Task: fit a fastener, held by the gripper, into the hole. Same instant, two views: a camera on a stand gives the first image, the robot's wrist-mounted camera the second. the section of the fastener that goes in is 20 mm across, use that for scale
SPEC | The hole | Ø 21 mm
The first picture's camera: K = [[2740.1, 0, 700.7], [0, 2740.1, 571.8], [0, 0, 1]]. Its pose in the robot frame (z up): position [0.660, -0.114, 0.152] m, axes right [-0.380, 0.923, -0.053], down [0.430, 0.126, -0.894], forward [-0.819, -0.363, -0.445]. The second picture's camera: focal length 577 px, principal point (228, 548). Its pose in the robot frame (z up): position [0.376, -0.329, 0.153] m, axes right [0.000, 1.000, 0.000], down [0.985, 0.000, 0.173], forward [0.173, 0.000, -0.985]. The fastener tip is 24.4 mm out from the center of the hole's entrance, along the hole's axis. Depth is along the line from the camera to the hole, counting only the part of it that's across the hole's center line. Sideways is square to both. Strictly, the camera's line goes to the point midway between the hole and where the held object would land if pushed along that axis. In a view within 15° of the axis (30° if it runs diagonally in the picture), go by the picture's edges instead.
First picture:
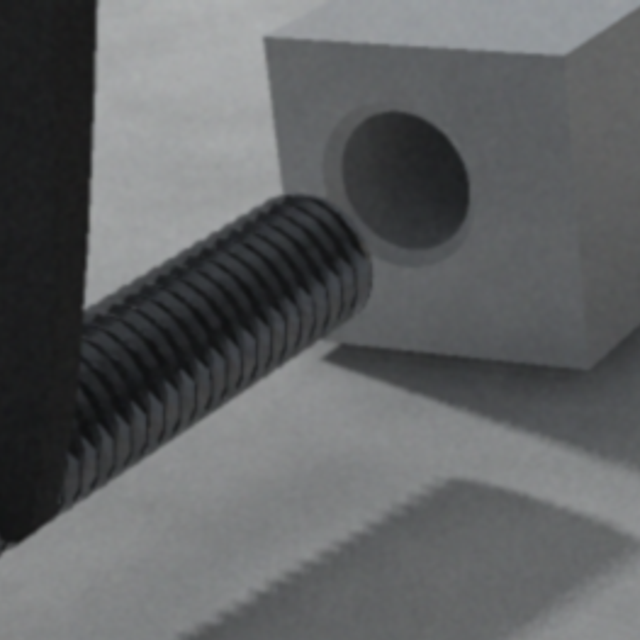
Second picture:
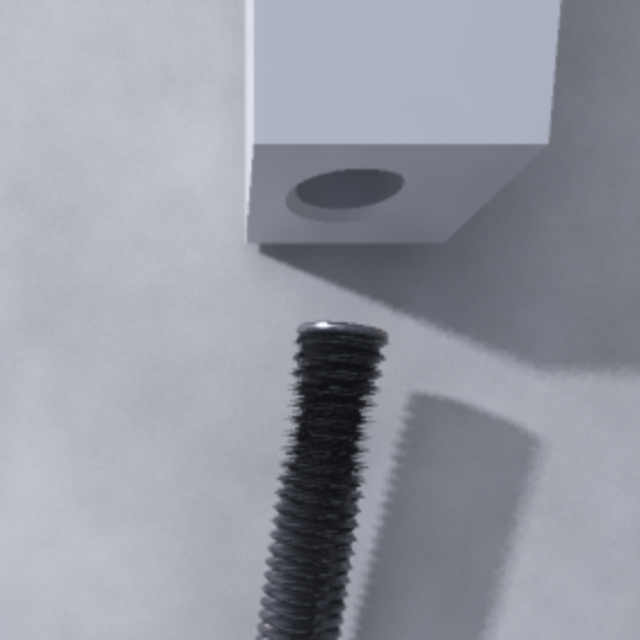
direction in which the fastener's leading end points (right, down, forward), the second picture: [0.11, -0.97, -0.22]
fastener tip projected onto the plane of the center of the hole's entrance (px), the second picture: (346, 202)
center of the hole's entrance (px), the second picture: (348, 198)
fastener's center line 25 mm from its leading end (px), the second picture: (324, 450)
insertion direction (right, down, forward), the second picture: [0.00, -0.98, -0.17]
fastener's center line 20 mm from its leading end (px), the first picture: (229, 311)
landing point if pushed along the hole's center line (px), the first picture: (400, 198)
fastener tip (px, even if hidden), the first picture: (317, 255)
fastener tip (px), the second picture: (342, 330)
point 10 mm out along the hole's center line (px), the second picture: (346, 252)
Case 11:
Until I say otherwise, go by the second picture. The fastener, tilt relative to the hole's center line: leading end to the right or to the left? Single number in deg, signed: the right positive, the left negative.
7
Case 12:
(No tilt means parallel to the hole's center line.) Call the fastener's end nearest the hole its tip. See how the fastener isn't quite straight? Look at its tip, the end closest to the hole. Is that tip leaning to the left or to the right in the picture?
Right
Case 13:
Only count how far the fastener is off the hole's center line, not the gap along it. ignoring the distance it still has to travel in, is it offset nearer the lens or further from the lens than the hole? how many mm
further from the lens, 2.0 mm
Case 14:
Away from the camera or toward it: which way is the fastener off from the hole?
away
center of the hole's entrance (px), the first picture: (398, 185)
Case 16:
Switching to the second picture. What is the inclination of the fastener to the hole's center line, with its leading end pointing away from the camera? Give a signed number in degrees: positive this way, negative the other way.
-2
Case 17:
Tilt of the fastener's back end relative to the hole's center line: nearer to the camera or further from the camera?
further
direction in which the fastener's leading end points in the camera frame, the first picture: [0.48, -0.46, 0.75]
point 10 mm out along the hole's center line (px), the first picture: (365, 207)
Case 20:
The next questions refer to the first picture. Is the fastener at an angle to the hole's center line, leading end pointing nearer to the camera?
yes
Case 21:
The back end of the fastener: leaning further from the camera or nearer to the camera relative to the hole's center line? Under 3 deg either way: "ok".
further
